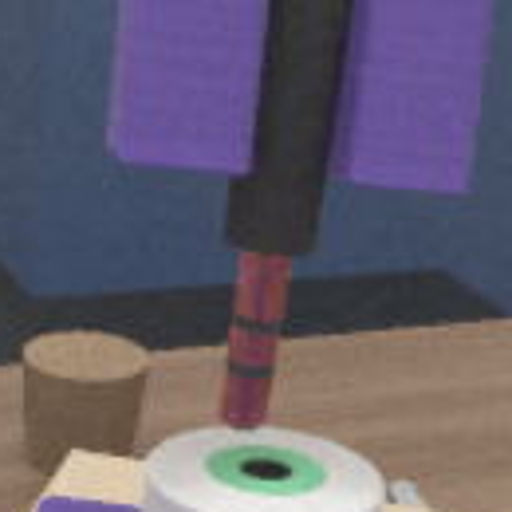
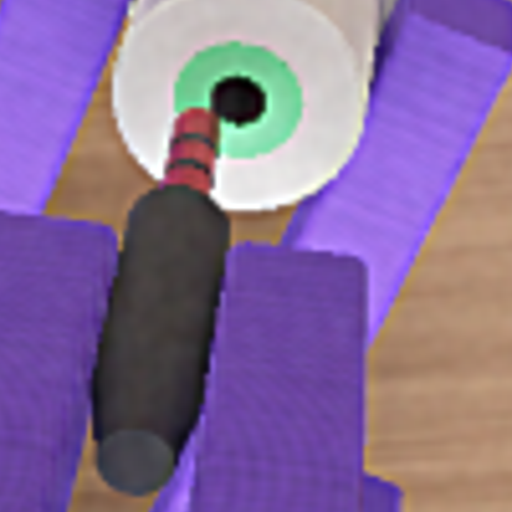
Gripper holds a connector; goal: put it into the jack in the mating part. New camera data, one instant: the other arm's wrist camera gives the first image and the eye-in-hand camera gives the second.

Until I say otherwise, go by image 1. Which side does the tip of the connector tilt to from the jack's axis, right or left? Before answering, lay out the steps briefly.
Tip at [241, 424]
30 mm back along its center line: [301, 20]
If it were straight, that would be at [287, 18]
The difference has a component of 14.5 px right
At about 14.61 px/mm, that's 14.5 / 14.61 = 1.0 mm
Its rear end leans asin(1.0 / 30) = 2° that way, so its tip points left
So: Left

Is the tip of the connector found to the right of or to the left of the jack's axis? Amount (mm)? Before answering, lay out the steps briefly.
Tip at [241, 424], jack at [266, 470]
Gap along the axis ≈ 3.7 mm
Pushed straight in, it lands at [236, 471]
Its miss has a component of 29.4 px left
Scale that way ≈ 13.55 px/mm
Offset = 29.4 / 13.55 = 2.2 mm
So: Left, 2.2 mm
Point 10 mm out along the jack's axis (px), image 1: [281, 343]
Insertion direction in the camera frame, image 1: [-0.12, 0.95, 0.30]
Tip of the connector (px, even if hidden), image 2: [198, 126]
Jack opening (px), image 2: [238, 100]
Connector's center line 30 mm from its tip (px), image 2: [151, 372]
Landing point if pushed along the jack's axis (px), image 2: [204, 101]
